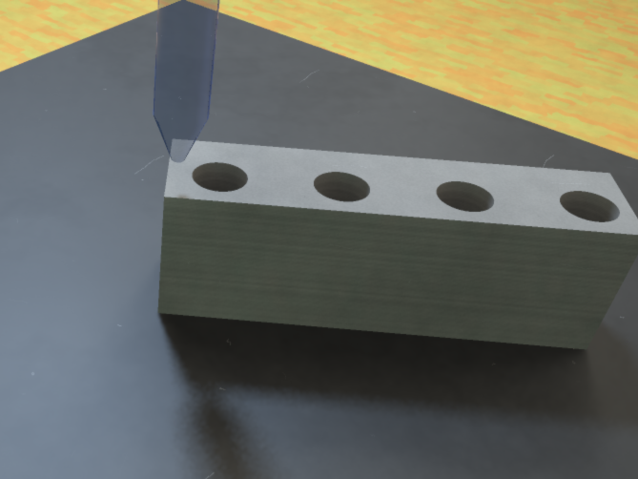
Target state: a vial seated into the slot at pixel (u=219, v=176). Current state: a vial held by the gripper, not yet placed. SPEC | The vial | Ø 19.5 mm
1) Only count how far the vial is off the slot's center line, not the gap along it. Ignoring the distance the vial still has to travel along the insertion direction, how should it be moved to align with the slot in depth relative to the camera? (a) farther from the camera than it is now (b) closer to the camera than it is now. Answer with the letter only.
a
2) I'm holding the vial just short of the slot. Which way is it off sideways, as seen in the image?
Left.
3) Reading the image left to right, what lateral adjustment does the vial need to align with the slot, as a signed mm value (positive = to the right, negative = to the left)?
+16 mm
